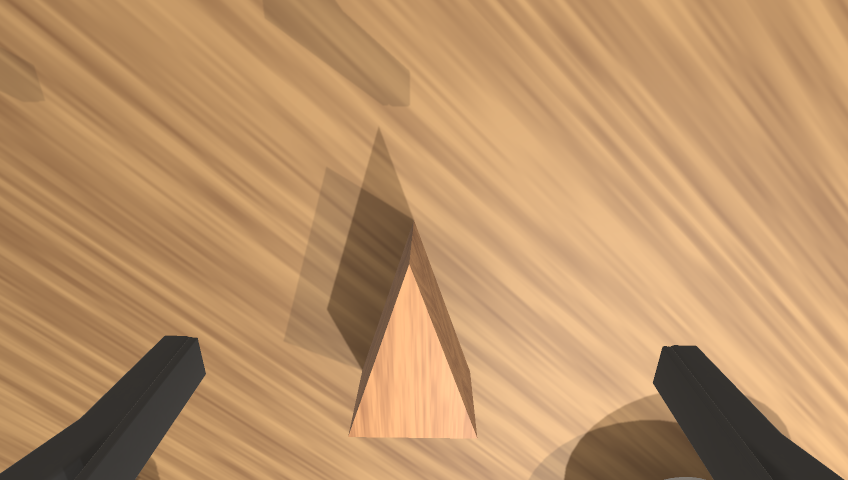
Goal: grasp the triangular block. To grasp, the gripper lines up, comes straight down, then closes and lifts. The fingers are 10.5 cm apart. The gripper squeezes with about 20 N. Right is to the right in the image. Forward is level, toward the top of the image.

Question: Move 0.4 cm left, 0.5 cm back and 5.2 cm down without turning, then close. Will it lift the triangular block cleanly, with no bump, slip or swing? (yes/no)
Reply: yes
